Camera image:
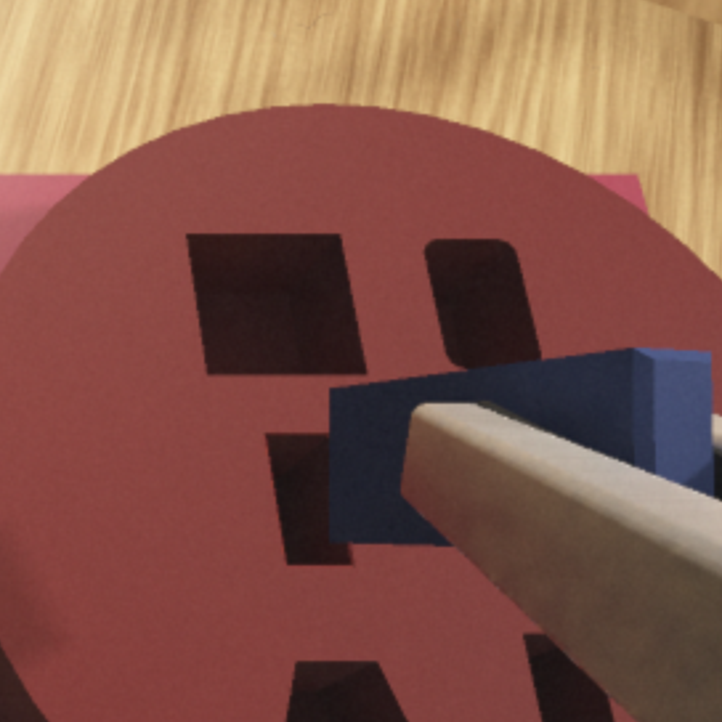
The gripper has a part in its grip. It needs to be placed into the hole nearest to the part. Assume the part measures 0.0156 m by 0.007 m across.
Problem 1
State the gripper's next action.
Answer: Swing the part's back end 10 degrees to the left and 18 degrees toward the top of the picture, pivoting on its tip. Move the part 0.57 cm to the right and 0.47 cm toward the top of the picture. Then guide it straight in.
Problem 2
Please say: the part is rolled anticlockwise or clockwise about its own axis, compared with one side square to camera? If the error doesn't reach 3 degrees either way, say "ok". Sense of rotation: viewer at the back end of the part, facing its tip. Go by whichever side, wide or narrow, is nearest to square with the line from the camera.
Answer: clockwise
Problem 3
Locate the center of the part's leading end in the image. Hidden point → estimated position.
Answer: (354,466)
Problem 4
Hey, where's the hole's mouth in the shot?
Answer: (308,498)
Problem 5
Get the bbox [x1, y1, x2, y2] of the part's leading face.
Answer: [332, 398, 377, 534]
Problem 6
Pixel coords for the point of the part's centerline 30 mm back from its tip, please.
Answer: (590,455)
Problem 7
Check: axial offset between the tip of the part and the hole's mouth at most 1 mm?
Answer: no
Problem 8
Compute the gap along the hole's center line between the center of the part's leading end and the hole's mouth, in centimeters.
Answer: 2.37 cm
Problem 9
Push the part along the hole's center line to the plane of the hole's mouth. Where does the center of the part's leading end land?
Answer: (266,536)
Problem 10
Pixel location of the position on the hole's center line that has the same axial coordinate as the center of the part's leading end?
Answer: (402,423)
